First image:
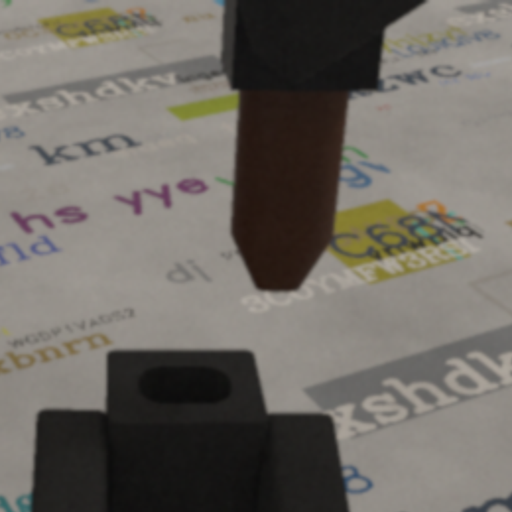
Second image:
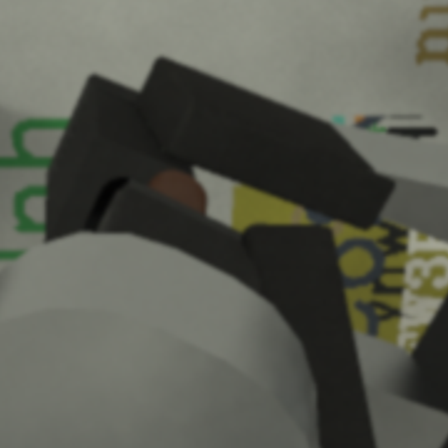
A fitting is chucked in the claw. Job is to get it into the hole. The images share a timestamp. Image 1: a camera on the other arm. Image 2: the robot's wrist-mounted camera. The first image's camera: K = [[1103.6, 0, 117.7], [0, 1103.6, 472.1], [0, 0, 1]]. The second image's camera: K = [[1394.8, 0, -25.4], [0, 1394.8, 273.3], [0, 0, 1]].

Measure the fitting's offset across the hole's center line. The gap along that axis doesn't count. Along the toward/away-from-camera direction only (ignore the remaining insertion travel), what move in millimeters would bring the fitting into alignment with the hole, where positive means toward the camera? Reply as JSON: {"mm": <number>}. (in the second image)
{"mm": -5.6}
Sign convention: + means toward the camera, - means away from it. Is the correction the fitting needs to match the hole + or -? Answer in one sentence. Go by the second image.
The correction is -.
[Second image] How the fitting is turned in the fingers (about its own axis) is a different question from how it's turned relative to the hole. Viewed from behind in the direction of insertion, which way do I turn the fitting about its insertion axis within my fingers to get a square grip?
Anticlockwise
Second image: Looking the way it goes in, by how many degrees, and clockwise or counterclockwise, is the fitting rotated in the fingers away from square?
It's rotated 23° clockwise away from square.
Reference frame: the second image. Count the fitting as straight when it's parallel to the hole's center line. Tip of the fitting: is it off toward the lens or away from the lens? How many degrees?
Away from the lens, 4°
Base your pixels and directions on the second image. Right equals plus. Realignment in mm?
-6.0 mm
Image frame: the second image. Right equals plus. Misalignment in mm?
6.0 mm
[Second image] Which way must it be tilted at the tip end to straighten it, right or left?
left
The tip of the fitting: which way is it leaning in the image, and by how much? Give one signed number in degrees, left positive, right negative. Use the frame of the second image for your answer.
-7°
